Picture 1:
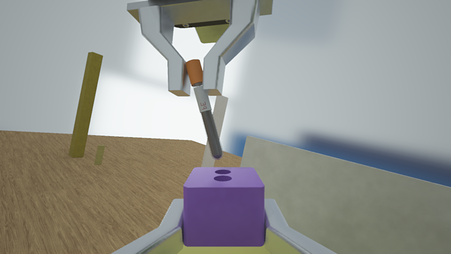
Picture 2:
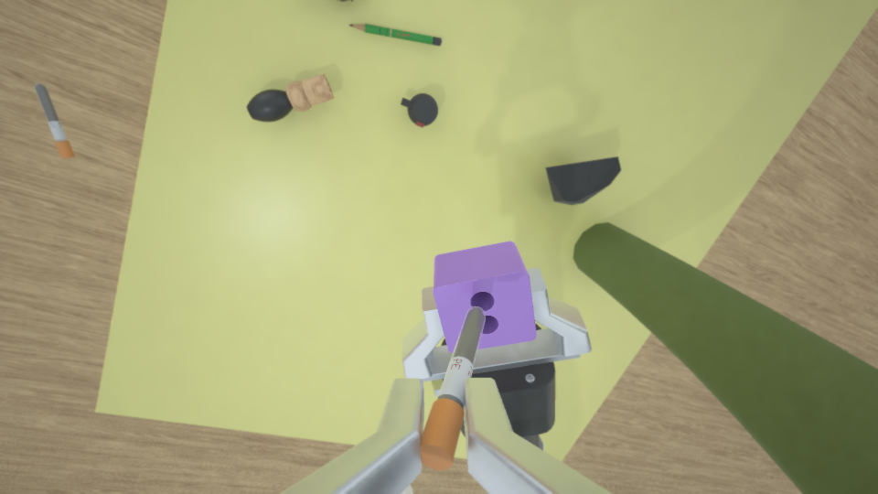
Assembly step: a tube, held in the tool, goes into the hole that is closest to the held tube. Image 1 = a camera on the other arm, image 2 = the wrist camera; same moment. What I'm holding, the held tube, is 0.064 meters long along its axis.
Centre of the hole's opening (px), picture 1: (222, 171)
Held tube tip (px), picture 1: (218, 159)
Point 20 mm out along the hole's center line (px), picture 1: (222, 140)
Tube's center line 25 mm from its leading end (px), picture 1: (208, 121)
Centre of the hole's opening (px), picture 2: (482, 301)
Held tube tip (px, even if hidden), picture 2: (477, 310)
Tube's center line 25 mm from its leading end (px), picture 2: (465, 352)
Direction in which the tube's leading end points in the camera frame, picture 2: [0.27, -0.42, 0.86]
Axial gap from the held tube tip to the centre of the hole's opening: 7.5 mm
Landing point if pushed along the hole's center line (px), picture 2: (475, 300)
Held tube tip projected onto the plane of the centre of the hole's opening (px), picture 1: (218, 171)
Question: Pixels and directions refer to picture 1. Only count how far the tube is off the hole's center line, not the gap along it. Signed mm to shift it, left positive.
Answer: -2.6 mm
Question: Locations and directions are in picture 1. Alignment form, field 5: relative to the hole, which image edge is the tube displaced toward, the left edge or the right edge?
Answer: Left edge
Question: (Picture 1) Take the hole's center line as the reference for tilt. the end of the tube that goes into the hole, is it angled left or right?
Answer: right
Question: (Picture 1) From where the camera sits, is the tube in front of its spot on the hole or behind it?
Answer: behind
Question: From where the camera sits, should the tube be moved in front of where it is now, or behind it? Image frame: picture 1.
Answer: in front
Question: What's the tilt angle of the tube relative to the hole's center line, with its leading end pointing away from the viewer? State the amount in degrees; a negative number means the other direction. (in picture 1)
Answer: -2.9
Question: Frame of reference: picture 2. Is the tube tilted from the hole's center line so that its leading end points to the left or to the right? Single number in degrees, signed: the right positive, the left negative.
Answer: +15.1
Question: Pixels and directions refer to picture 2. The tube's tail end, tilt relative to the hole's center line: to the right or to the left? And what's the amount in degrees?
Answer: 15.1° left
